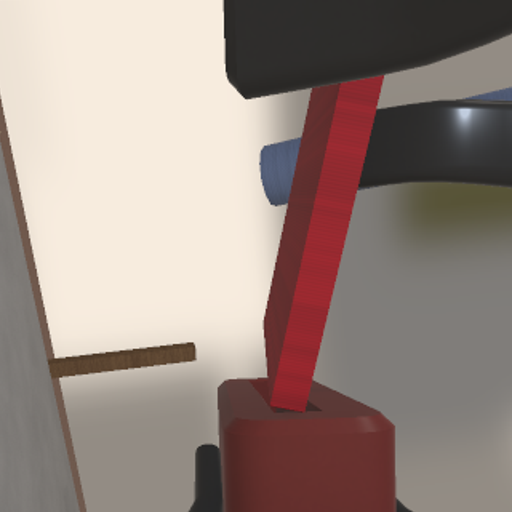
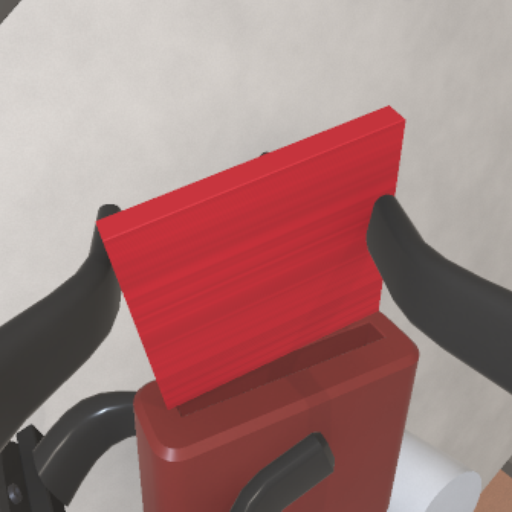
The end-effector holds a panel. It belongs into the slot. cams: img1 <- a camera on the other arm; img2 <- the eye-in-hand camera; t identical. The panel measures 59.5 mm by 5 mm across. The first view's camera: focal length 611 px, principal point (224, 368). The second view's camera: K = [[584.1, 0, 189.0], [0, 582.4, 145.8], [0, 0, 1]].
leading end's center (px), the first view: (278, 357)
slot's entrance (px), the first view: (275, 391)
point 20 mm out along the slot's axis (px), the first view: (272, 288)
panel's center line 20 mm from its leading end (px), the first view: (301, 251)
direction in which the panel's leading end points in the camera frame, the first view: [-0.18, 0.94, 0.27]
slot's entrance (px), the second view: (284, 364)
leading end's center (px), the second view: (272, 350)
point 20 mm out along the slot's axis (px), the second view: (288, 305)
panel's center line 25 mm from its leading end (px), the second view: (267, 295)
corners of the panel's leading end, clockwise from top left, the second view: (160, 392), (367, 296), (378, 311), (168, 410)
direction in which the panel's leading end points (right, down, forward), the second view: [0.14, 0.73, 0.67]
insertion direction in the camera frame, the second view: [0.02, 0.90, 0.44]
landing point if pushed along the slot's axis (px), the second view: (271, 370)
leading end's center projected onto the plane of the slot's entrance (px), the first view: (279, 393)

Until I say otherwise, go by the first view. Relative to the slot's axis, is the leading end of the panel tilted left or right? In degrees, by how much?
13° left

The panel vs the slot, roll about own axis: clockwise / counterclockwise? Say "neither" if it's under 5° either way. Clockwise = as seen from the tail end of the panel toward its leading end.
neither

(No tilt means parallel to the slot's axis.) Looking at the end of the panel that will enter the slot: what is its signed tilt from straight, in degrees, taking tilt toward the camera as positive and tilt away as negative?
-12°

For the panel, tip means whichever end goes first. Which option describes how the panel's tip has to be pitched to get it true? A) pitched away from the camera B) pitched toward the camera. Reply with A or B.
B

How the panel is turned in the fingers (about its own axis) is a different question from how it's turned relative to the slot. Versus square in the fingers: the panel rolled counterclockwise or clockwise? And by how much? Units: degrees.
20° counterclockwise

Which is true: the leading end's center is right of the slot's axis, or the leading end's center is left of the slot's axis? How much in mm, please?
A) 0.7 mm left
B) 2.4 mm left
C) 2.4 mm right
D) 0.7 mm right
D

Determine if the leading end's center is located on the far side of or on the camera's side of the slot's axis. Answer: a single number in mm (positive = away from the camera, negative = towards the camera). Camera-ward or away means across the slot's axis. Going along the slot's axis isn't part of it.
-3.9

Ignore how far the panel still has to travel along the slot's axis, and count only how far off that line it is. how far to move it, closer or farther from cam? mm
farther, 3.9 mm

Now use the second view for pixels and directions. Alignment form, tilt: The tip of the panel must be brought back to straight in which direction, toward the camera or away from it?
The tip must be brought back 17° toward the camera.

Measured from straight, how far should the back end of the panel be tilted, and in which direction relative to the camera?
17°, away from the camera
